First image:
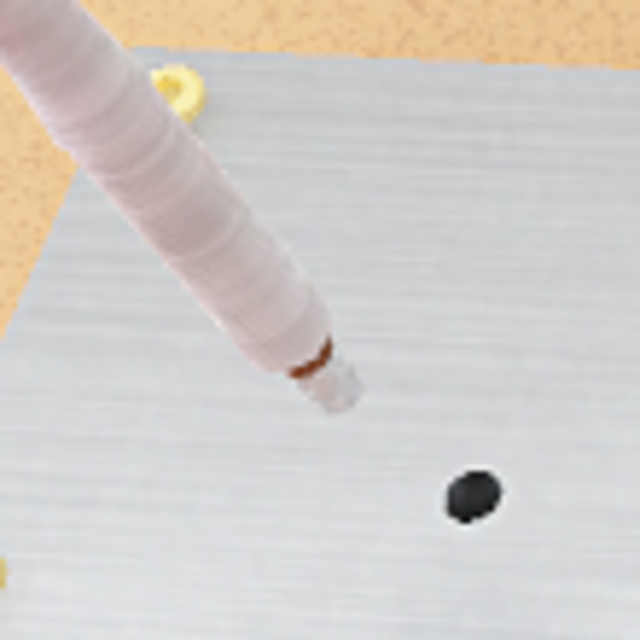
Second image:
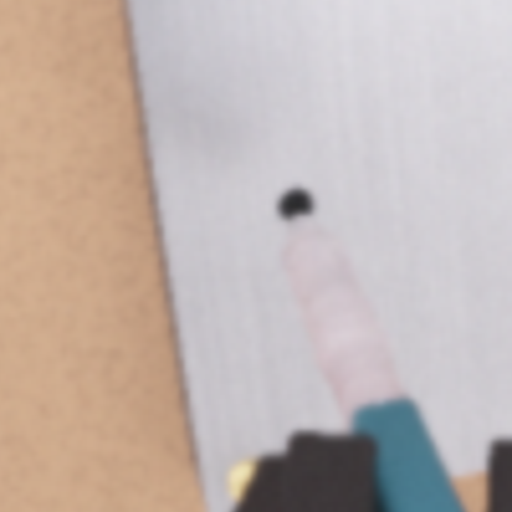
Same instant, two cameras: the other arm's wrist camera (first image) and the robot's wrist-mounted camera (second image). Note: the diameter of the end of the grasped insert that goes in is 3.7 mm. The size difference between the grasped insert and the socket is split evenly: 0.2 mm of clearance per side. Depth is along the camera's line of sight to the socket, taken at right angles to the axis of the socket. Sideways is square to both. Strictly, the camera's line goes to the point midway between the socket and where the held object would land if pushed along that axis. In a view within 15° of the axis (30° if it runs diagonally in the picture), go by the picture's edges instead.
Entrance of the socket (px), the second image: (296, 205)
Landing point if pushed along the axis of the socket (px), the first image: (401, 514)
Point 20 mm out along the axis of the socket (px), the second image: (334, 286)
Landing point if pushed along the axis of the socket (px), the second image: (274, 169)
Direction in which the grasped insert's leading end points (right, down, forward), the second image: [-0.19, -0.32, 0.93]
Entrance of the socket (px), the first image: (472, 496)
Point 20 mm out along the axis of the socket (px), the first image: (398, 339)
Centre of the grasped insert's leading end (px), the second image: (303, 231)
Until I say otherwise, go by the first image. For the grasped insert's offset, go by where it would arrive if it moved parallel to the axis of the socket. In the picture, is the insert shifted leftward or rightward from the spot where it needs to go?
It's shifted leftward.
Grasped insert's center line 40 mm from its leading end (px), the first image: (56, 51)
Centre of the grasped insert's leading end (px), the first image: (339, 392)
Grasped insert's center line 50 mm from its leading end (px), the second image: (381, 421)
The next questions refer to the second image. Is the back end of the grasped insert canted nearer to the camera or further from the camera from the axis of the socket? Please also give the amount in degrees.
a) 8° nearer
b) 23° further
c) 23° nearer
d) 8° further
a
